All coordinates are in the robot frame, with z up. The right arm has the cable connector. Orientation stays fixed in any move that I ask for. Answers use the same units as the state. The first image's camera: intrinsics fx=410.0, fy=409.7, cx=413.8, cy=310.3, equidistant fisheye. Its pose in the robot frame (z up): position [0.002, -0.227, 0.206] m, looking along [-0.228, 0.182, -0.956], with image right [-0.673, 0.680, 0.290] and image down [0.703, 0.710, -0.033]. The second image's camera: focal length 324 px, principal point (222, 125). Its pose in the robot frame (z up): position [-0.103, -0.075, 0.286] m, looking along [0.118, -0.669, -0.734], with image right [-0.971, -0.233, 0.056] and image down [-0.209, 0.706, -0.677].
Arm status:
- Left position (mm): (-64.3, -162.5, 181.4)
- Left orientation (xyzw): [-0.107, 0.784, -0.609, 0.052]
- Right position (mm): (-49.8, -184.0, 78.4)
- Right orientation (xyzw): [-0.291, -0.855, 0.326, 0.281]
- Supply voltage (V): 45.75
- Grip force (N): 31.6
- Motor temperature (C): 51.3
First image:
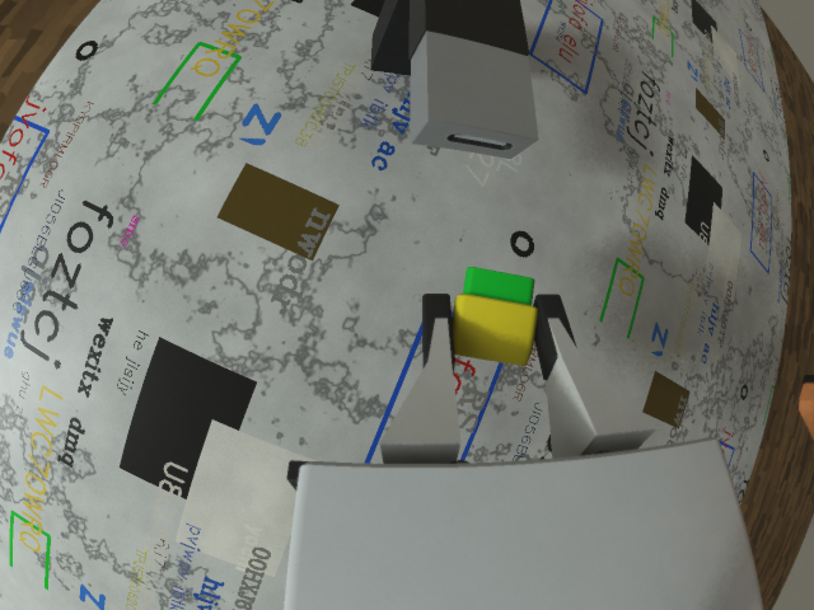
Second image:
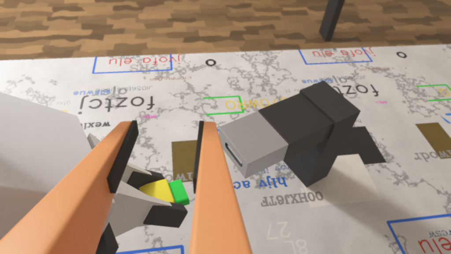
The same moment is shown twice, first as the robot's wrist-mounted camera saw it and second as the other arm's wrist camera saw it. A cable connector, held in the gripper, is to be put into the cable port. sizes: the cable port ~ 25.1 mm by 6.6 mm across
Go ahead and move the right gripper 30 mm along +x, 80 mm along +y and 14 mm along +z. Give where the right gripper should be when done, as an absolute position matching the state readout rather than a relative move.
(-19.8, -104.0, 92.4)
